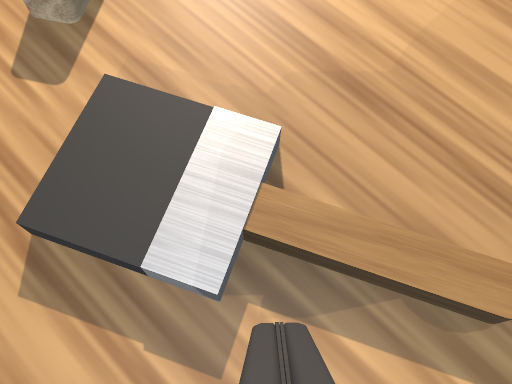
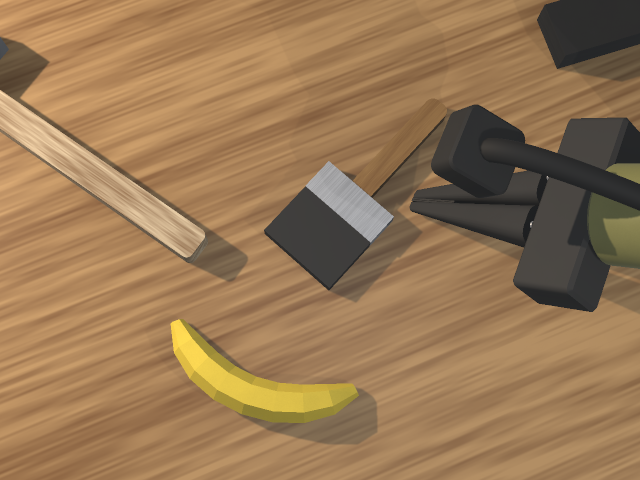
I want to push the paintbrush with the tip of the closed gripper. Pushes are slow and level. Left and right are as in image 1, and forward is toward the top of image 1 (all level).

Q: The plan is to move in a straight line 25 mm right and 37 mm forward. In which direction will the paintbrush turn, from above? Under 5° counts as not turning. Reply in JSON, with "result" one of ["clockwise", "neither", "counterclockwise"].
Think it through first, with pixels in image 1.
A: The push goes from (279, 327) to (348, 217).
In image 1, it goes mostly up.
The center of mass is at (227, 203).
The push's line passes right of the center of mass.
Pushing up, right of the center of mass, turns it counterclockwise.
Answer: {"result": "counterclockwise"}
